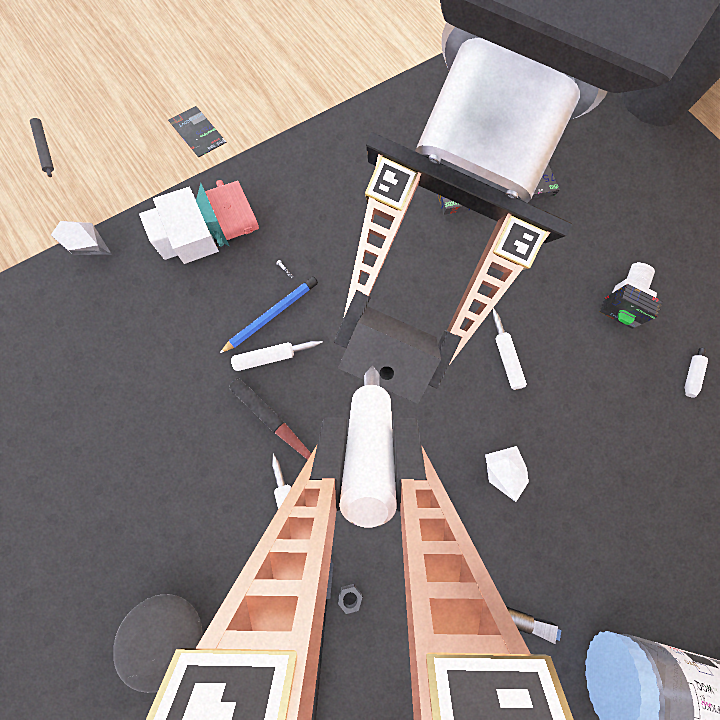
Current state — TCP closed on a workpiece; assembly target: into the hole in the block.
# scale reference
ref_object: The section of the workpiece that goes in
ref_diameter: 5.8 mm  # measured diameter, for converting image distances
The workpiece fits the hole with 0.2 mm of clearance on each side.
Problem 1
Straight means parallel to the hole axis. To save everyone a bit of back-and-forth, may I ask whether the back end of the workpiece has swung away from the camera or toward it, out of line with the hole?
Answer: Away

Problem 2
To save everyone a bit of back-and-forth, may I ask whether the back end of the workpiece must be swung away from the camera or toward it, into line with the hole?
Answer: Toward

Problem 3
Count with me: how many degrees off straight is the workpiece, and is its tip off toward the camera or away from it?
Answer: 5.8 degrees, toward the camera.

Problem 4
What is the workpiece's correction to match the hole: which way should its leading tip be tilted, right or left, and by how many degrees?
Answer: Right, 6.3 degrees

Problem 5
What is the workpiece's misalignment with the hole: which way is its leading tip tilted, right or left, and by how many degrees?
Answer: Left, 6.3 degrees

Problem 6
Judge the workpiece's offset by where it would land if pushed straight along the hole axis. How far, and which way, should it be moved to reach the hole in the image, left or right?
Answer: 6 mm right

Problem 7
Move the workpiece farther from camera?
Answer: Yes

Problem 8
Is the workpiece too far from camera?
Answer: No

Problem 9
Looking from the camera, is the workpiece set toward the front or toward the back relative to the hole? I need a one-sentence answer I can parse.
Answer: It is set toward the front.
